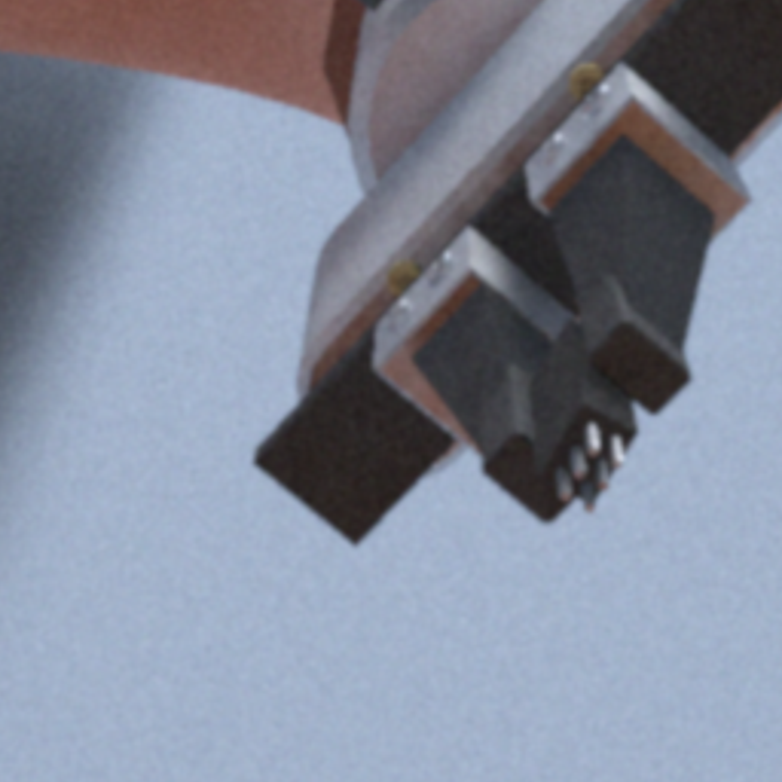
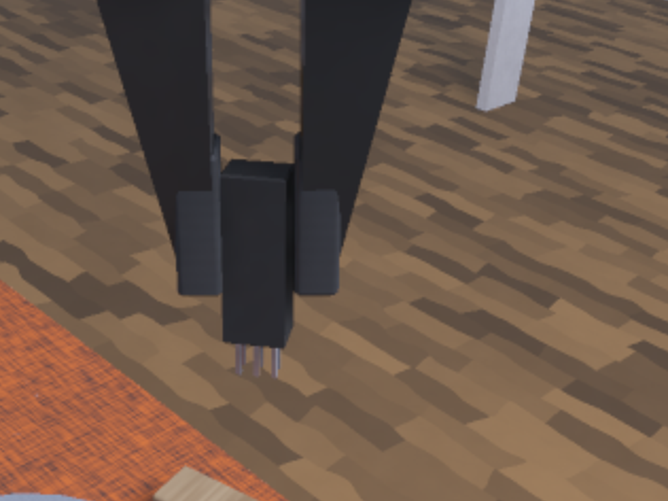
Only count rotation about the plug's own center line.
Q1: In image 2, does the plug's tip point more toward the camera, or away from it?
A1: away
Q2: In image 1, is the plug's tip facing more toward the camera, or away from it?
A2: toward
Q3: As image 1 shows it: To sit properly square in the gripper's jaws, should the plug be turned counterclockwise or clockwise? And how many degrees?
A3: clockwise, 13°
